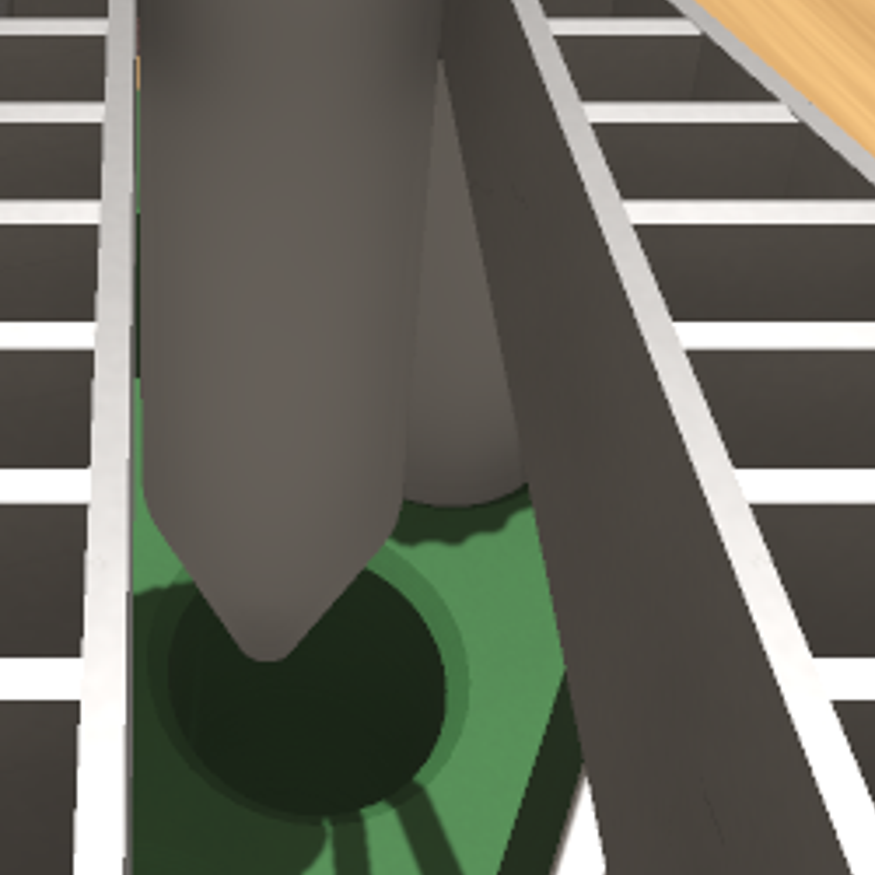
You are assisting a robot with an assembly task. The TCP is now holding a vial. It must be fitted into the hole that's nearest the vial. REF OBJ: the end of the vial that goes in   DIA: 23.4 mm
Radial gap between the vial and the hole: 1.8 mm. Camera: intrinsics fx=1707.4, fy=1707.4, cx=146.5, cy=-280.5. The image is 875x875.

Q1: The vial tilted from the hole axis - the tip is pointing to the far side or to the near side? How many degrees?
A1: 2 degrees to the near side
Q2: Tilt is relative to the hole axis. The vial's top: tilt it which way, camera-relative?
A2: Toward the camera.
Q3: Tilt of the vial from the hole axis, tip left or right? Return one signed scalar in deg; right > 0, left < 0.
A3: 0
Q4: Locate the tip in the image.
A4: (265, 633)
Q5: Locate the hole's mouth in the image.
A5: (307, 660)
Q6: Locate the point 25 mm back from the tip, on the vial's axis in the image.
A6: (272, 443)
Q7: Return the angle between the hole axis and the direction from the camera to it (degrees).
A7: 34
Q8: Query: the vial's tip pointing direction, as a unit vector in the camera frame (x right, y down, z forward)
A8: [0.01, 0.90, 0.43]
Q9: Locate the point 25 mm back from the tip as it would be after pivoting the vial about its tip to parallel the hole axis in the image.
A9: (274, 450)
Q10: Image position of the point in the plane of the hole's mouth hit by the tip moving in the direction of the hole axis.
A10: (264, 660)
